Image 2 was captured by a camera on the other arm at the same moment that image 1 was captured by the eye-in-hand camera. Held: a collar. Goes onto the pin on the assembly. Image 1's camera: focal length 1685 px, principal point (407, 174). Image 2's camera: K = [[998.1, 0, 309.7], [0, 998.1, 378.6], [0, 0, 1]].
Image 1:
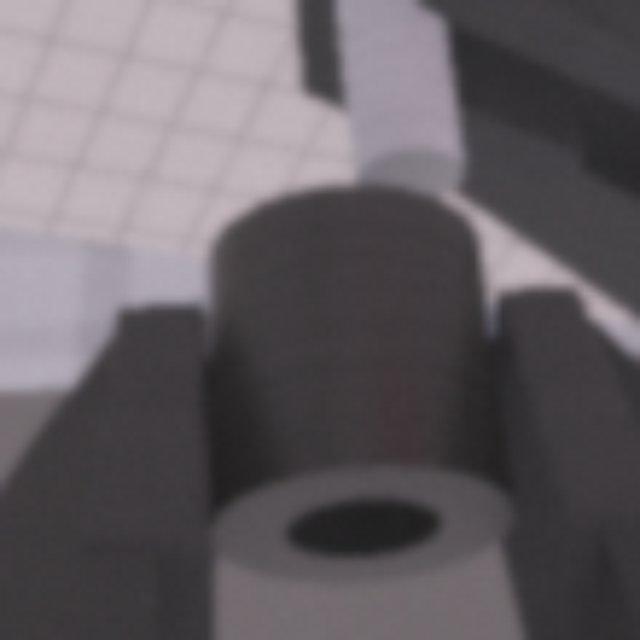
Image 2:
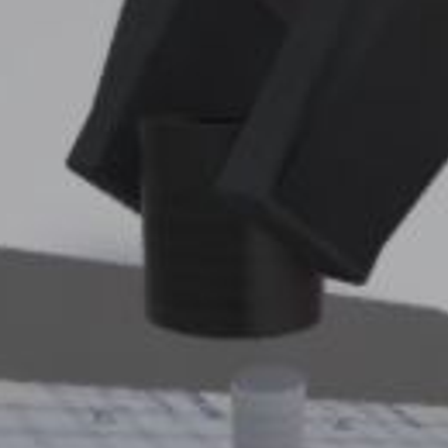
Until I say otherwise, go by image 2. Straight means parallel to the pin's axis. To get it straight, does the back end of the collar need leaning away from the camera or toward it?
Toward the camera

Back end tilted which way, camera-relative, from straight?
Away from the camera.

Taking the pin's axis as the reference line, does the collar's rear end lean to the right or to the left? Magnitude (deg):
1° right

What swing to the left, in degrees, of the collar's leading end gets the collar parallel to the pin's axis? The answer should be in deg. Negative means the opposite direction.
-1

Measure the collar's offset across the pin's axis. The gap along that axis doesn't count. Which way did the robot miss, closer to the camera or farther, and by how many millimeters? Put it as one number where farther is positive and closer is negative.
+3.7 mm

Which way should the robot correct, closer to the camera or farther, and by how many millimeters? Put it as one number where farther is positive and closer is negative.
-3.7 mm

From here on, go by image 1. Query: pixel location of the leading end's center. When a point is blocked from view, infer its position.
(344, 255)

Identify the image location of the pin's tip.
(409, 177)

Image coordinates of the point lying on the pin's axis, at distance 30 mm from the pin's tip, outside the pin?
(460, 602)

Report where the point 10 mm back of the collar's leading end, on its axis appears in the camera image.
(354, 389)

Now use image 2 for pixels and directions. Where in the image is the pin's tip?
(268, 379)

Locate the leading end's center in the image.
(235, 315)

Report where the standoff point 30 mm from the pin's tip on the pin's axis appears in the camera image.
(265, 73)

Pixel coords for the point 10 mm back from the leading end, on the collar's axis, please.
(235, 218)

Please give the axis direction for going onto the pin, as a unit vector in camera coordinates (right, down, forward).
[-0.01, 0.93, 0.36]

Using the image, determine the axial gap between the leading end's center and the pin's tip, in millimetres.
5.7

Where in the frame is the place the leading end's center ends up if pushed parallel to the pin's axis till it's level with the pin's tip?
(236, 366)

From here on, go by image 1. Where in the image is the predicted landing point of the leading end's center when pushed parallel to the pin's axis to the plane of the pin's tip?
(338, 182)

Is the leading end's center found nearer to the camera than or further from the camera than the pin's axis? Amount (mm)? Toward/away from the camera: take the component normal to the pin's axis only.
0.3 mm nearer

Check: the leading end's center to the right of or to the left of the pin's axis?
left

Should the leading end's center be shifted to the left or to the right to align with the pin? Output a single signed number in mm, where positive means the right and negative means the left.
5.0
